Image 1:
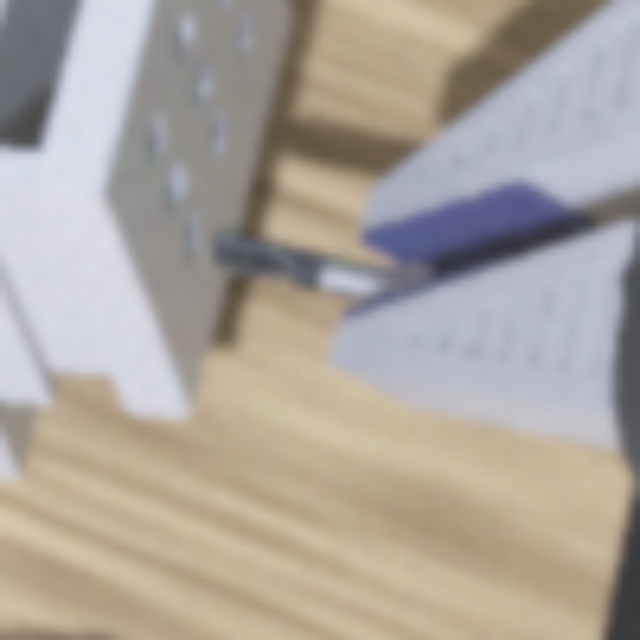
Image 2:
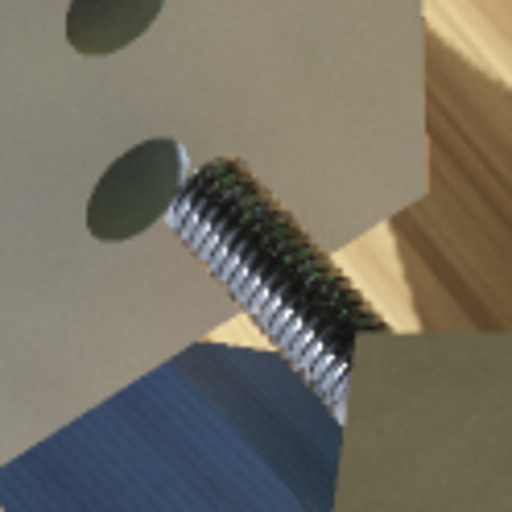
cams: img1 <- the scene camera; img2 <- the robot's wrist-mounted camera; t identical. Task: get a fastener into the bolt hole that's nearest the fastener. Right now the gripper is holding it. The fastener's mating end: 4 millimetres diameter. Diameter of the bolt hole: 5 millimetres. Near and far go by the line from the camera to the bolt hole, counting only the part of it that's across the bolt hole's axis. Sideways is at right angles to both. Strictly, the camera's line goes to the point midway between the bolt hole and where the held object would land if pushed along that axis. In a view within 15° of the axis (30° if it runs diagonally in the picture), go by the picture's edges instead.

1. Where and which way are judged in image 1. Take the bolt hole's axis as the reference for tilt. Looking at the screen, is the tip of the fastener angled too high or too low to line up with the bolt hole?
Too high
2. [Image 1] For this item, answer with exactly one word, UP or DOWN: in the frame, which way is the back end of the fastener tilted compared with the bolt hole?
DOWN
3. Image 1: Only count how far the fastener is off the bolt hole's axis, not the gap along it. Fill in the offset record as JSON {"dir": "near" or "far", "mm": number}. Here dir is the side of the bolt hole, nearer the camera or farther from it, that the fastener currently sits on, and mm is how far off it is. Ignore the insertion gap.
{"dir": "far", "mm": 1.8}
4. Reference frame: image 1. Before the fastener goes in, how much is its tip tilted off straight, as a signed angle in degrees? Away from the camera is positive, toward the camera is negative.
+3.8°
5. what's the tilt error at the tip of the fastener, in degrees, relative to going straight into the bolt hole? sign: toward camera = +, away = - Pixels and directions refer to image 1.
-3.8°
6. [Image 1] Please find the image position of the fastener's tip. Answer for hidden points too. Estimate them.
[215, 247]
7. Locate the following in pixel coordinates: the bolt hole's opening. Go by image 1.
[192, 236]
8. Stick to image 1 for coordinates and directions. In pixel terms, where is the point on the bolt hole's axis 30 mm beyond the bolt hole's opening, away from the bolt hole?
[515, 267]
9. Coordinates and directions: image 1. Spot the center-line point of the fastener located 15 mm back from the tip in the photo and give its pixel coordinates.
[369, 283]
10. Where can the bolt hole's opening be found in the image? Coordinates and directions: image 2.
[137, 190]
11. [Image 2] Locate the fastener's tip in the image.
[204, 191]
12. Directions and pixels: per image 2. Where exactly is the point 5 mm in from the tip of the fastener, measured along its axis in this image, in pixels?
[279, 276]
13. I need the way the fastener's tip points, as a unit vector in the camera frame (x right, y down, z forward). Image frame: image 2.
[-0.64, -0.55, 0.54]
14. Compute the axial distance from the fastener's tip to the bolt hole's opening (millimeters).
1.8 mm
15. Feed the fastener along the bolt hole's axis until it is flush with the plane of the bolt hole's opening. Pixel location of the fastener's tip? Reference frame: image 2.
[177, 165]
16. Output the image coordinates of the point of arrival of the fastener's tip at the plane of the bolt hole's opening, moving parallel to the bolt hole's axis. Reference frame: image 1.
[195, 245]
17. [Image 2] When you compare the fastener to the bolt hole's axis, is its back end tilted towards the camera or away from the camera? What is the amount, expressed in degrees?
away, 7.3°
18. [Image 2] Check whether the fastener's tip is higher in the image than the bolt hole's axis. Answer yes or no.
yes
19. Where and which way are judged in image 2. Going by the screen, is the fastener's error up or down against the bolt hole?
The error is up on the screen.
